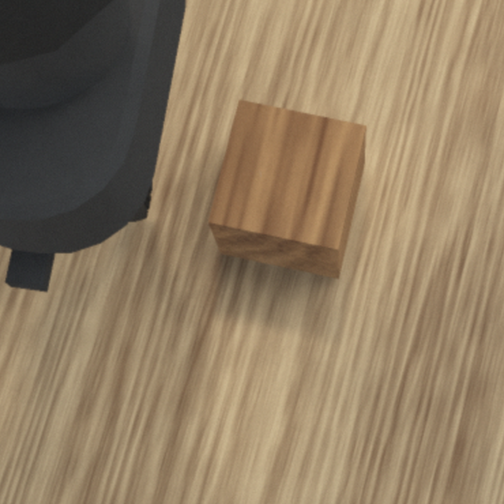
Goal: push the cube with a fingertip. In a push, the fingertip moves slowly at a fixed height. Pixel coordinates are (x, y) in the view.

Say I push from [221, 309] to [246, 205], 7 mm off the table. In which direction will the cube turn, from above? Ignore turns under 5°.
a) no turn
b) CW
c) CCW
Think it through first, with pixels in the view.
In the view, it goes mostly up.
The center of mass is at [290, 192]. Projected to the push's height, it's at [292, 202].
The push's line passes left of the center of mass.
Pushing up, left of the center of mass, turns it clockwise.
Answer: b
